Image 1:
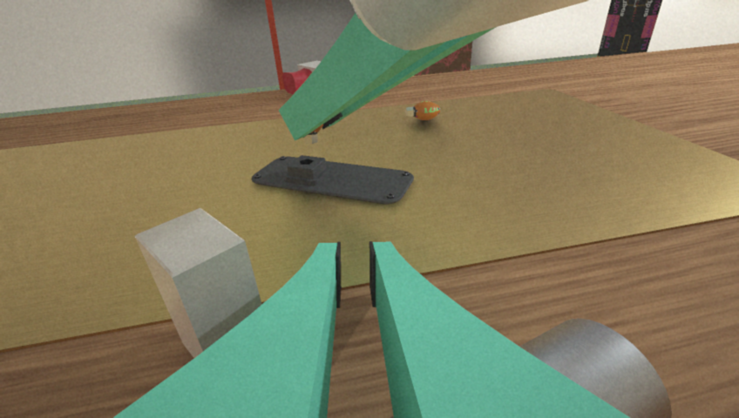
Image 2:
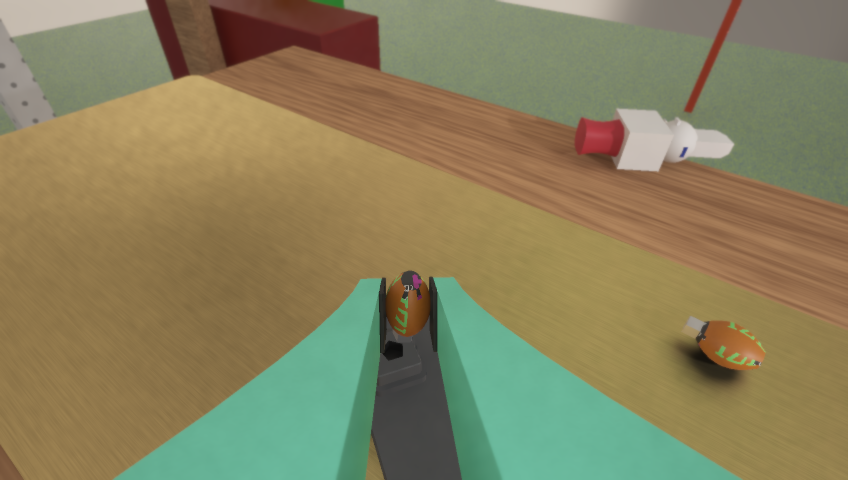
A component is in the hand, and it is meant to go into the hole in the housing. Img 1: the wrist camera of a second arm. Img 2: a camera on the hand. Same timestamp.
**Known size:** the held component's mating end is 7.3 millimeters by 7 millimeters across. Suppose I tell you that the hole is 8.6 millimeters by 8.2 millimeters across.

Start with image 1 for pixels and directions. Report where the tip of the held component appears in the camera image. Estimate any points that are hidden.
(311, 142)
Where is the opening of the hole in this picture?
(306, 161)
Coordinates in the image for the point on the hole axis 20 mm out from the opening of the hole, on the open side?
(301, 128)
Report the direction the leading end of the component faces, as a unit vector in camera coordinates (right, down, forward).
[0.01, 0.90, 0.43]
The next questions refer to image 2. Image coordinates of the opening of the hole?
(392, 350)
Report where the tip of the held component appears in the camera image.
(403, 335)
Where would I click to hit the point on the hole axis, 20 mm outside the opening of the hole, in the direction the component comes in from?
(390, 314)
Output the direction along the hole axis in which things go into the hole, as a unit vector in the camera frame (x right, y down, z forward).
[-0.02, 0.75, 0.66]
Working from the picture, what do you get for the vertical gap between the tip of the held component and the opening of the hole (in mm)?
10.9
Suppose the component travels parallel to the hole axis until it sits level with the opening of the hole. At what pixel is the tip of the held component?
(403, 354)
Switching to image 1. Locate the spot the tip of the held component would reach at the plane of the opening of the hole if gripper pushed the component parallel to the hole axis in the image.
(313, 160)
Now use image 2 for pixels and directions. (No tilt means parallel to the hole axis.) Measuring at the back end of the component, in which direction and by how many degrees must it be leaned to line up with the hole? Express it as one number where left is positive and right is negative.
+6°
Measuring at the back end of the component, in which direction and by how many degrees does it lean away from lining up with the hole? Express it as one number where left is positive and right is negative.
-6°
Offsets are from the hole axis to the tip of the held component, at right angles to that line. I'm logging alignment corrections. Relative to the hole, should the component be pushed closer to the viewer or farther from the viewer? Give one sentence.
It should be pushed farther from the viewer.
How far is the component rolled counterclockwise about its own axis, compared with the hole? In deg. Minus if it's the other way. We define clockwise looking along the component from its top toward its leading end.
-15
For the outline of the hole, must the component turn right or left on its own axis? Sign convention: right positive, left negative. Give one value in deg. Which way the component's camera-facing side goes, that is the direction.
+15
